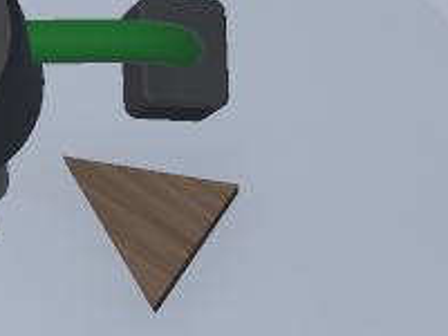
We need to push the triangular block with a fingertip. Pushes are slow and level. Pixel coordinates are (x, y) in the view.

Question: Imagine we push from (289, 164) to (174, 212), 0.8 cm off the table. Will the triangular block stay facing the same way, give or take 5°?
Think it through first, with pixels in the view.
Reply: In the view, it goes mostly left.
The center of mass is at (152, 220).
The push's line passes through the center of mass.
Pushing left, through the center of mass, slides it with almost no turn.
Answer: Yes
